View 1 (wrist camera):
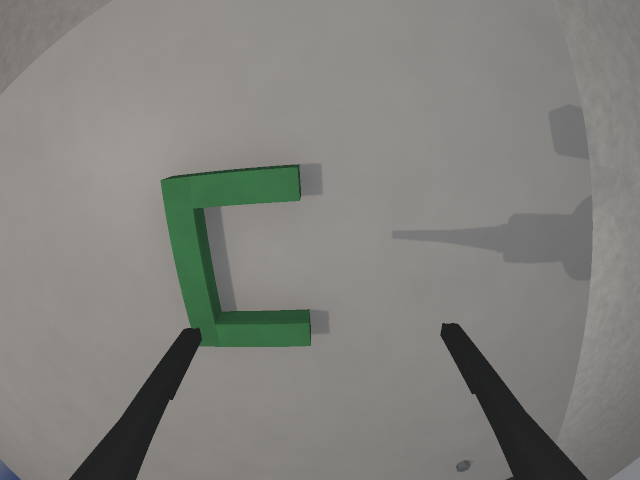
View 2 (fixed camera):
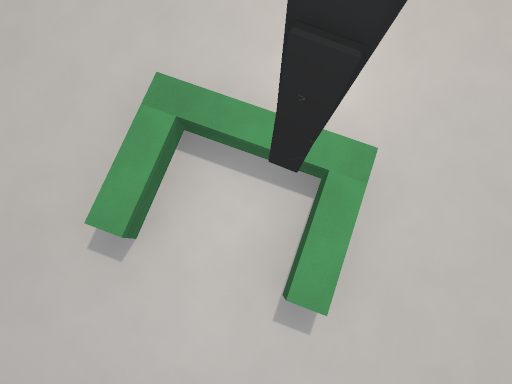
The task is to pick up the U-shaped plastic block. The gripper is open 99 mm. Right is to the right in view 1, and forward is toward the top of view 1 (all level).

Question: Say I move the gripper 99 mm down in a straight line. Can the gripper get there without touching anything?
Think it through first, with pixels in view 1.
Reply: Path of the gripper's tip: (321, 335) to (319, 248)
Height above the table: 144 mm to 45 mm
Nothing is in the way.
Answer: Yes.
